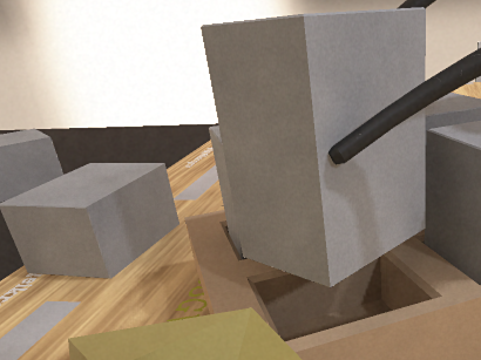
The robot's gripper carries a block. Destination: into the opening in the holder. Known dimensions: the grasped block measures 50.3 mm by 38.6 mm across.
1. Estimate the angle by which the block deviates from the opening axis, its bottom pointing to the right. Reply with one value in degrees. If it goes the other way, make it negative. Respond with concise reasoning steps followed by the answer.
Bottom at [337, 243]
50 mm back along its center line: [323, 88]
If it were straight, that would be at [325, 88]
The difference has a component of 2.0 px to the left
At about 3.42 px/mm, that's 2.0 / 3.42 = 0.6 mm
Its top leans asin(0.6 / 50) = 1° that way, so its bottom points to the right
=> 1

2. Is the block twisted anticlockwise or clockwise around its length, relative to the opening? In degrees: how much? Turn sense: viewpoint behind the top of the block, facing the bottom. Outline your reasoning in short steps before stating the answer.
Across its bottom, its midline runs from [298, 232] to [381, 255]
Matched to the opening, that would run from [318, 225] to [359, 264]
So it's rolled about 28° anticlockwise
=> 28 degrees anticlockwise

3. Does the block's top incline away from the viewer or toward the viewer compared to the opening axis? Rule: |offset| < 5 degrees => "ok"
ok

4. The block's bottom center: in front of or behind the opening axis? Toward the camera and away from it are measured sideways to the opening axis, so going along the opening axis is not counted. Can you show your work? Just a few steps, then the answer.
Bottom at [337, 243], opening at [338, 286]
Gap along the axis ≈ 15.3 mm
Pushed straight in, it lands at [339, 281]
Its miss has a component of 4.1 px away from the viewer
Scale that way ≈ 1.44 px/mm
Offset = 4.1 / 1.44 = 2.8 mm
=> Behind

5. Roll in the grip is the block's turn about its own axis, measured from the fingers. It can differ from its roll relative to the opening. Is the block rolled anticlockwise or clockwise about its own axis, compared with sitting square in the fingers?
Anticlockwise

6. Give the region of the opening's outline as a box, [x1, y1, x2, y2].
[252, 247, 433, 338]

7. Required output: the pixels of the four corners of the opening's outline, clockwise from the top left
[252, 278], [380, 247], [433, 294], [282, 338]

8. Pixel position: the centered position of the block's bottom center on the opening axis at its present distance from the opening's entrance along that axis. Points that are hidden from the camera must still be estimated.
[335, 247]
